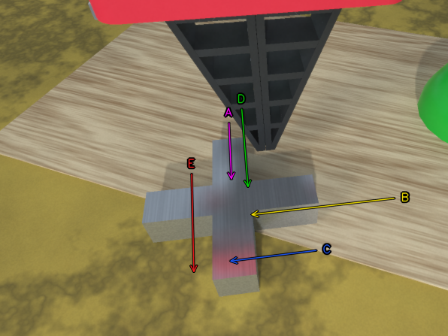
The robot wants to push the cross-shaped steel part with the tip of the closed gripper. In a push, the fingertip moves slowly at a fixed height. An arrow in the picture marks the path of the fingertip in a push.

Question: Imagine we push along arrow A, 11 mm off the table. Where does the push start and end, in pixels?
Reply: From (229, 122) to (231, 178)

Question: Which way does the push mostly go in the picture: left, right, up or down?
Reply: down

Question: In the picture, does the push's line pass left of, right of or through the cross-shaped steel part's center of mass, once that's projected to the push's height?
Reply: Through it

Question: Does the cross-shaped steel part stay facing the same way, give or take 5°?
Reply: Yes.
